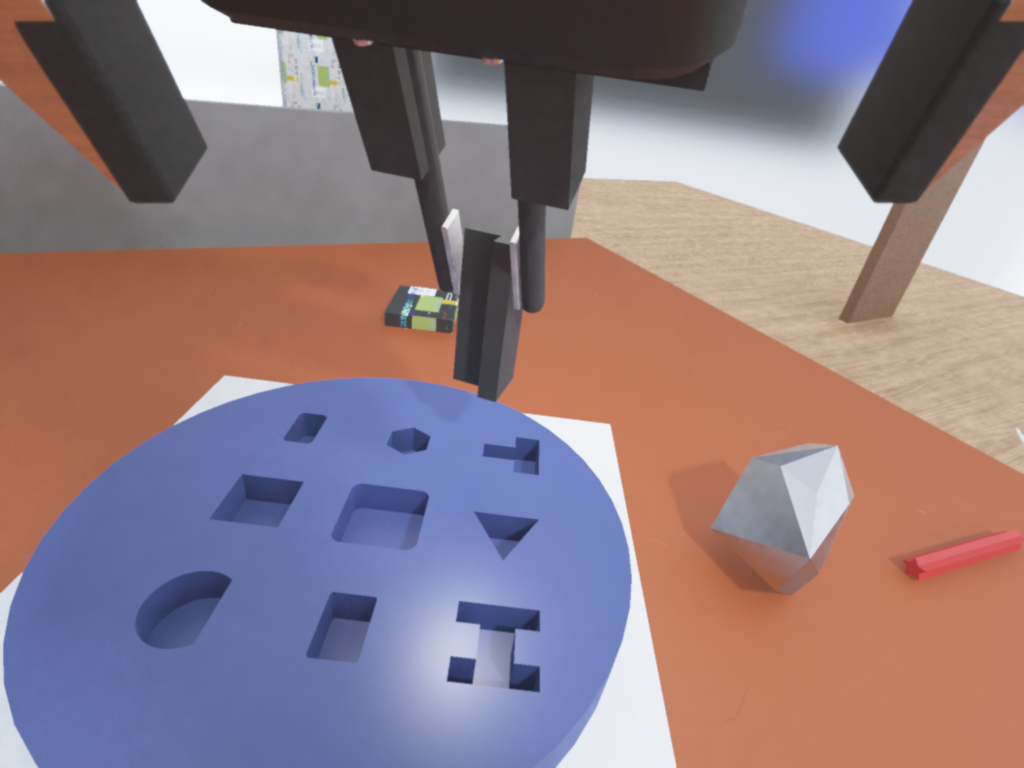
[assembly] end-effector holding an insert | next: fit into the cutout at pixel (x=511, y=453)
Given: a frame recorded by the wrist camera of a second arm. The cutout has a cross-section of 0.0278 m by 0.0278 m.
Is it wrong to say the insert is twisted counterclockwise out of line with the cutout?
Yes
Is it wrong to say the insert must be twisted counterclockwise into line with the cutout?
No
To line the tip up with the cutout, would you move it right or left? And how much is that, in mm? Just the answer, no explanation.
19.1 mm right
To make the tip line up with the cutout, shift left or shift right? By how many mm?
19.1 mm right
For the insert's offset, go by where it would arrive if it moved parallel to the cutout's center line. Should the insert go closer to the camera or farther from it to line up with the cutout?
Closer
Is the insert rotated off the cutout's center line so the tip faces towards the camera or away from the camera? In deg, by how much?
0°
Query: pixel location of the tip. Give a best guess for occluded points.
(480, 382)
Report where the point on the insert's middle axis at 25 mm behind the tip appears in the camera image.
(485, 333)
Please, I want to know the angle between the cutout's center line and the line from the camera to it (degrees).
52
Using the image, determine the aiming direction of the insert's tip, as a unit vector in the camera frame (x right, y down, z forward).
[-0.12, 0.85, 0.51]
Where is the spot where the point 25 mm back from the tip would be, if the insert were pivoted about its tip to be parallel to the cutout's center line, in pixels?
(485, 333)
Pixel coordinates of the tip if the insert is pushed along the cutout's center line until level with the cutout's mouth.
(473, 444)
